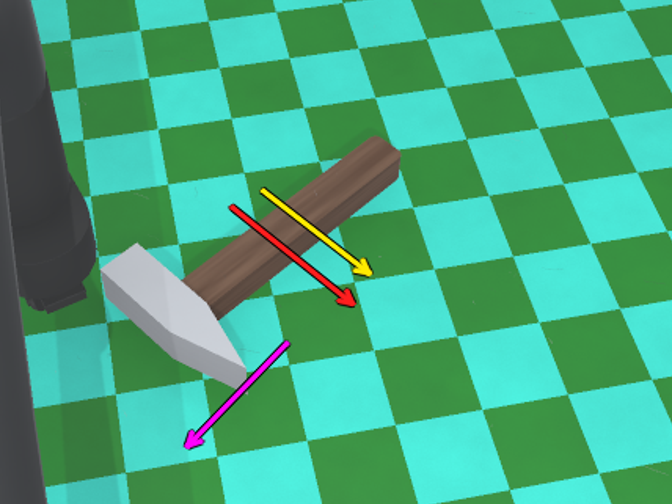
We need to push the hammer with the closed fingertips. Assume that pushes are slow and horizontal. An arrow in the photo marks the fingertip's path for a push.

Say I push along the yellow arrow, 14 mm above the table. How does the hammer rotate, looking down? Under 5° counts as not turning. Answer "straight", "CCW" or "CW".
CW
